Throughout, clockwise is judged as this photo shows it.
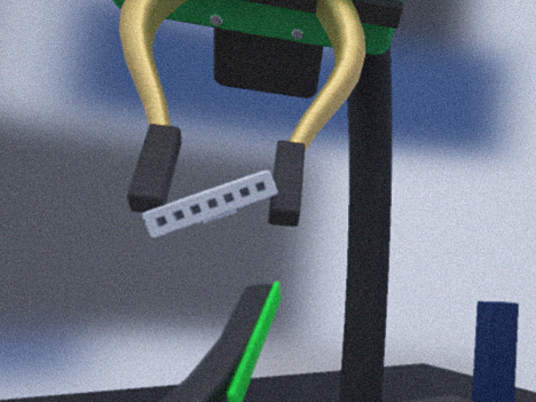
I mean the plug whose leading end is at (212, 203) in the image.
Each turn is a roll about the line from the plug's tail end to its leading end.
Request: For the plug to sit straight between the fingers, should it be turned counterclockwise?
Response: No

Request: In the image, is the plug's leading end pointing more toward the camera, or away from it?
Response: Toward
